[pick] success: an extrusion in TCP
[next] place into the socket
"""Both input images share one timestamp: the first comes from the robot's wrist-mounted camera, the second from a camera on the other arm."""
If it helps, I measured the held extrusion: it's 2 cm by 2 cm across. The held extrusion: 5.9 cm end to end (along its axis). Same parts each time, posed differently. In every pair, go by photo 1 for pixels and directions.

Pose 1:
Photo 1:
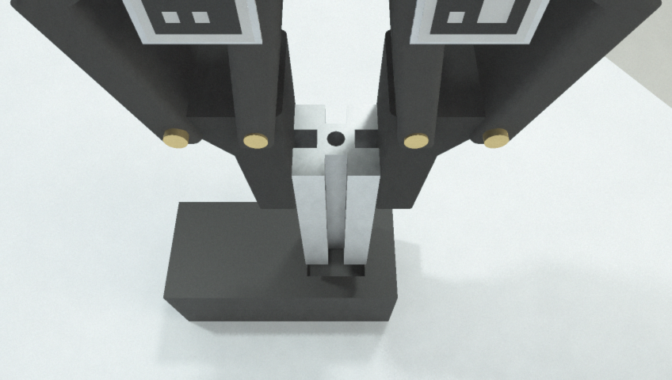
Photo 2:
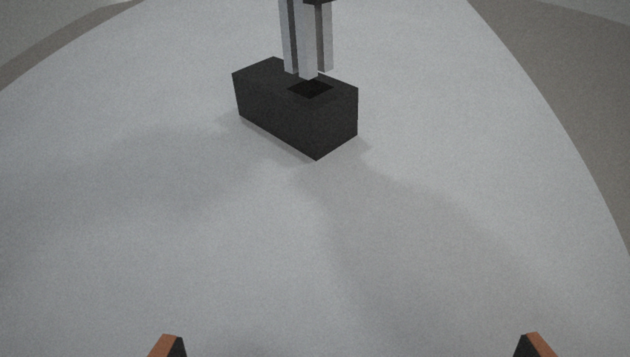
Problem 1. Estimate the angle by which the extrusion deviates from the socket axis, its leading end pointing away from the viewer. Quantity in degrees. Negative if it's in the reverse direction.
0
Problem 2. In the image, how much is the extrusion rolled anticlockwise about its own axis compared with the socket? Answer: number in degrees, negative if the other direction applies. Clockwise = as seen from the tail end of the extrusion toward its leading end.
0
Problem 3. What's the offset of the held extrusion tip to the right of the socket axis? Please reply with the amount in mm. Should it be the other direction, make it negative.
0.0
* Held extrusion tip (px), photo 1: (335, 236)
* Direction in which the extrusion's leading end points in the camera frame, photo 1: [0.00, 0.47, 0.88]

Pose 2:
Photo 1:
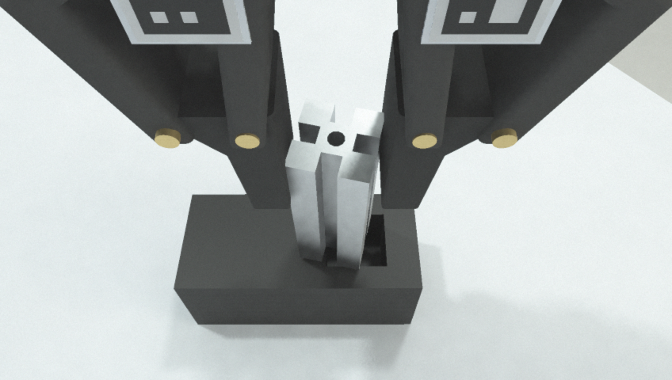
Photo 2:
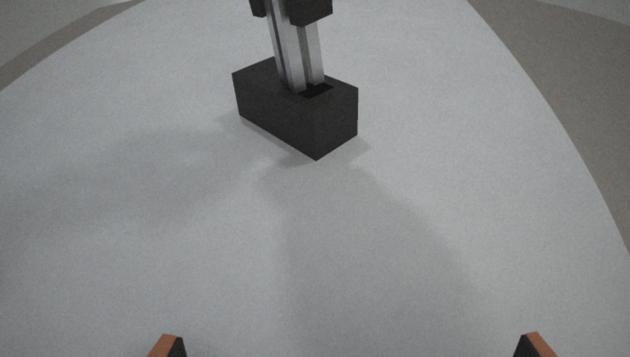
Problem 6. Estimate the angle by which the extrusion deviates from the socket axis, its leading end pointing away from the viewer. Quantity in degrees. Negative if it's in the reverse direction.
7
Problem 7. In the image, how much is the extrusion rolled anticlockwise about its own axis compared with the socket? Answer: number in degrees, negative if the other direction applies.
-13
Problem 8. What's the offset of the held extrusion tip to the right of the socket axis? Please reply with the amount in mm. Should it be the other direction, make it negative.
-6.8
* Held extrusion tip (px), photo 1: (336, 236)
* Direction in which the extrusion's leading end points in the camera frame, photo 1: [0.00, 0.47, 0.88]

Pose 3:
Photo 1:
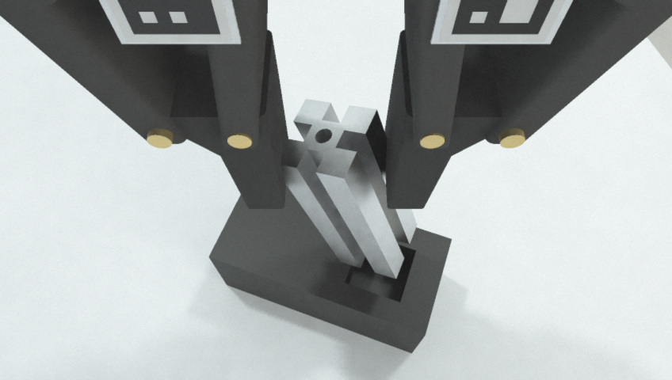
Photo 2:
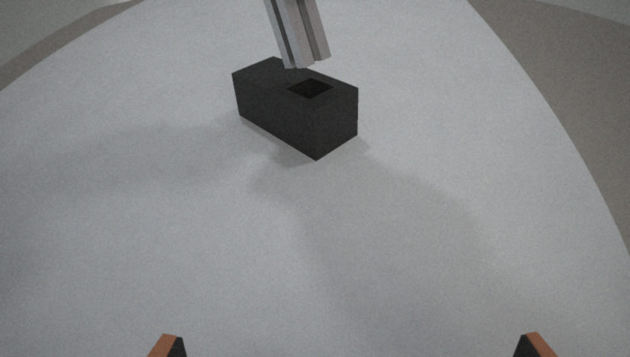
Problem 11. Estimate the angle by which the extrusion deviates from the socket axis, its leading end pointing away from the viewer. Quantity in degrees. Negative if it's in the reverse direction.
0
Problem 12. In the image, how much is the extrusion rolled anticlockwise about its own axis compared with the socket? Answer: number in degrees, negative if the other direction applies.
-4
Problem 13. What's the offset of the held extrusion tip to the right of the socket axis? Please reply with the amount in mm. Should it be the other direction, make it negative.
-2.4
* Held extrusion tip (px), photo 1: (378, 243)
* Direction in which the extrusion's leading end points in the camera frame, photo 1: [0.29, 0.52, 0.80]

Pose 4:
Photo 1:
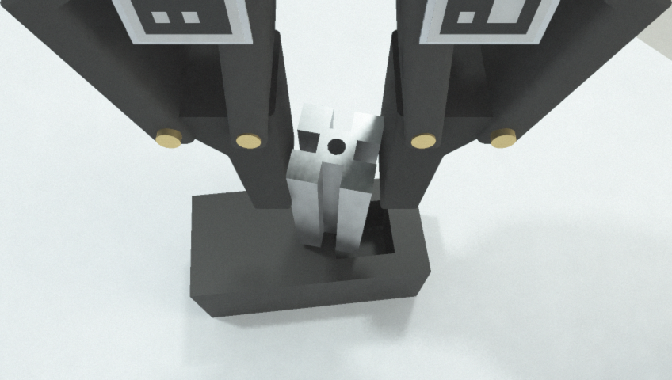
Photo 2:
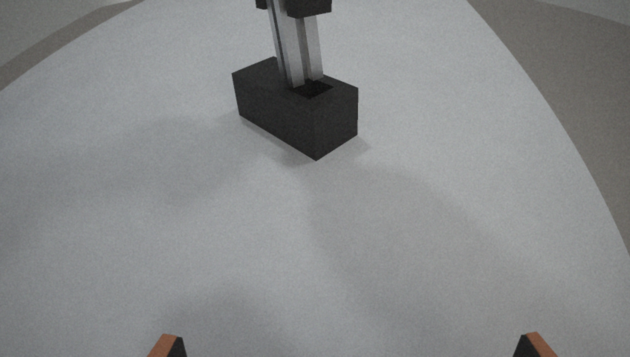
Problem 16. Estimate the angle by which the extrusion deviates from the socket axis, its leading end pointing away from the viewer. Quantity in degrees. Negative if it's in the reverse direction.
5
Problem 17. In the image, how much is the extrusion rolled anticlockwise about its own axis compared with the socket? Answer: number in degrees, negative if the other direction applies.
-17
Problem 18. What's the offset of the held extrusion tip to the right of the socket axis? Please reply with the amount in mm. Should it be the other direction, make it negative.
-10.0
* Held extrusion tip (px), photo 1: (333, 220)
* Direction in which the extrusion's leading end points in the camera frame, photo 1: [-0.02, 0.35, 0.94]

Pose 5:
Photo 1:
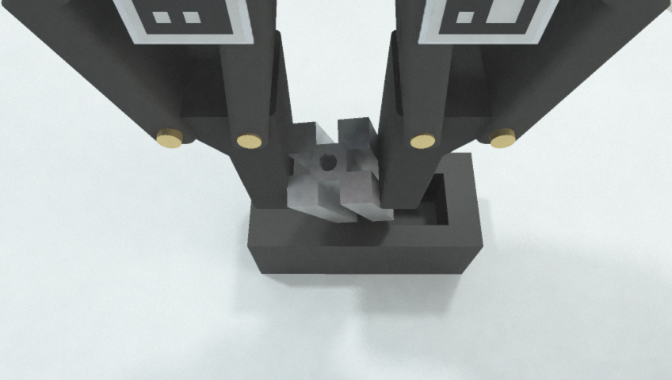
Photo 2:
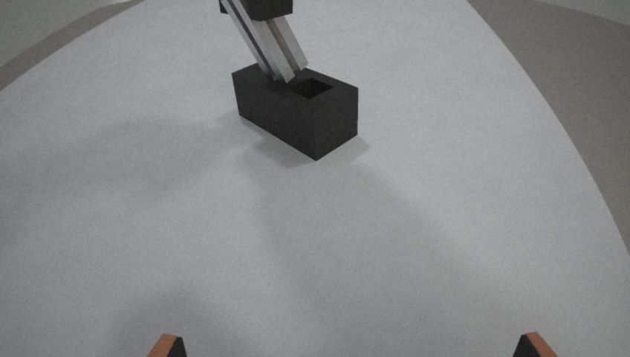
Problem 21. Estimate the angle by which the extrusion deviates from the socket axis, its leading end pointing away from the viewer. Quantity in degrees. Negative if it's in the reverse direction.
20
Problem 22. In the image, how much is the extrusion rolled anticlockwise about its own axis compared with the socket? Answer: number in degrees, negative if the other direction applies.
0
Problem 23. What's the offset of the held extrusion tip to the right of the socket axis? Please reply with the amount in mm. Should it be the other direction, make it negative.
-18.9
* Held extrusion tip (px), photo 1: (363, 192)
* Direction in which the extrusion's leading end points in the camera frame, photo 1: [0.19, 0.13, 0.97]

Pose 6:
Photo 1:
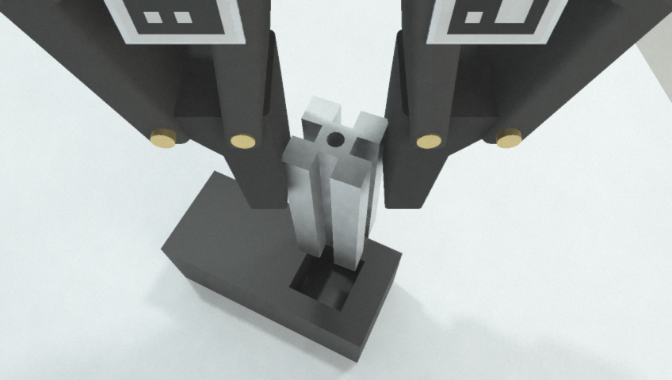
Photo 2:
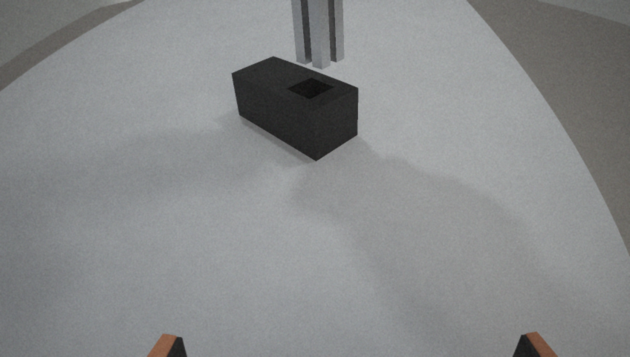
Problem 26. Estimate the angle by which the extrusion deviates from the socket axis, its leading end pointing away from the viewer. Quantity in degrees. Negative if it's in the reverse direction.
0
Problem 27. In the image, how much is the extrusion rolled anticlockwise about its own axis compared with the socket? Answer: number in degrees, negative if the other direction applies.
4
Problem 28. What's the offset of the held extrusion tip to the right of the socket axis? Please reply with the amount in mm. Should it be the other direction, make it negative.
4.2
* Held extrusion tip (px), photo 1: (338, 234)
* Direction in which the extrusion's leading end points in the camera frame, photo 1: [0.01, 0.46, 0.89]
